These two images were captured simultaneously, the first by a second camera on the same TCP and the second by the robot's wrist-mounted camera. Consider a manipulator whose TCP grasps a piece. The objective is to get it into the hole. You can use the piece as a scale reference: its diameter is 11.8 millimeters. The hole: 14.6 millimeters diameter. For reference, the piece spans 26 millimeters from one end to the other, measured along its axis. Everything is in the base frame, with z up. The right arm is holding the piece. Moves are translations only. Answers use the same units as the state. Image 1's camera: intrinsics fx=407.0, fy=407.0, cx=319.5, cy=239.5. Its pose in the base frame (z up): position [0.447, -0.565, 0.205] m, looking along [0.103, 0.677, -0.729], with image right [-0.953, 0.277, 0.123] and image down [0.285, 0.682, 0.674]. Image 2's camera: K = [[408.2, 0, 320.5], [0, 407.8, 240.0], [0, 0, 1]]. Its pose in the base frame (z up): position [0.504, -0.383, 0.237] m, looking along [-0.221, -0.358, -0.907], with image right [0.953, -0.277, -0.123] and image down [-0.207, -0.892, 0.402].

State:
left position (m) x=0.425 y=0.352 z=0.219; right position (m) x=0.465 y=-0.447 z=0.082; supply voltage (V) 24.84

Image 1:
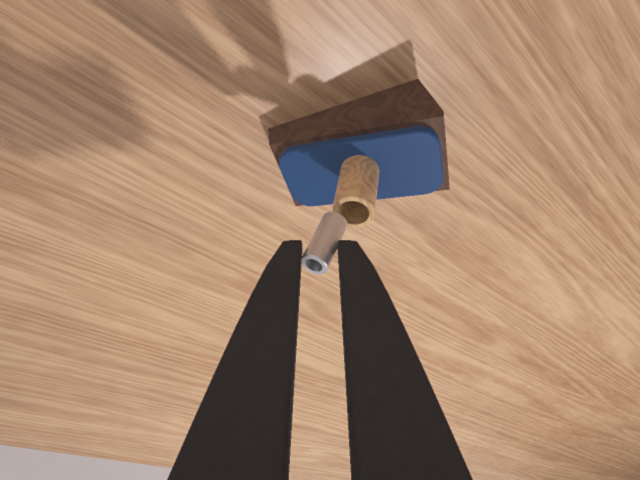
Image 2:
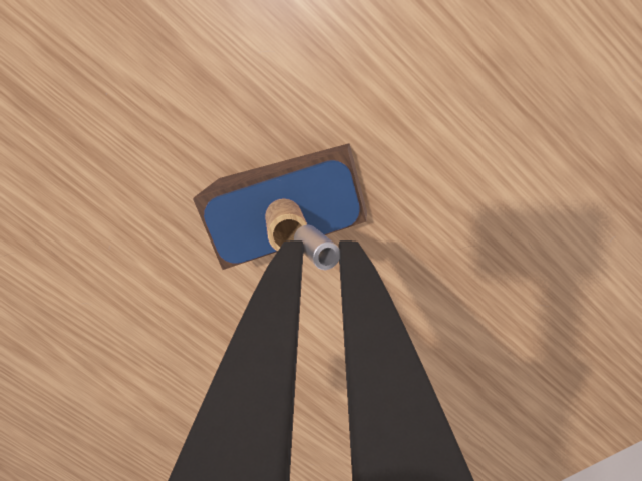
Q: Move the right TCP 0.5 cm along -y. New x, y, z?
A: x=0.465 y=-0.452 z=0.082

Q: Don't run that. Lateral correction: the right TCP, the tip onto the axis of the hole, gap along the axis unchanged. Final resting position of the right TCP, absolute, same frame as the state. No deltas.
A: x=0.458 y=-0.445 z=0.084

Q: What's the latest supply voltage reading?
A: 24.84 V
